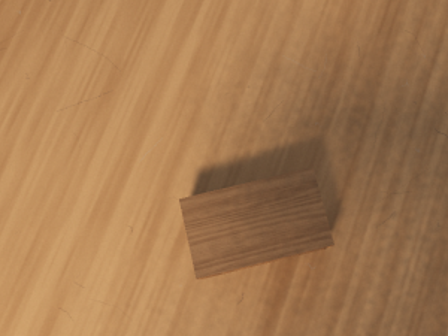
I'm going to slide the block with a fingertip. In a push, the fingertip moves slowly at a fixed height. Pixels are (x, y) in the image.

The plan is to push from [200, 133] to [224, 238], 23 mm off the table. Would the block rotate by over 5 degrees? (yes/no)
yes
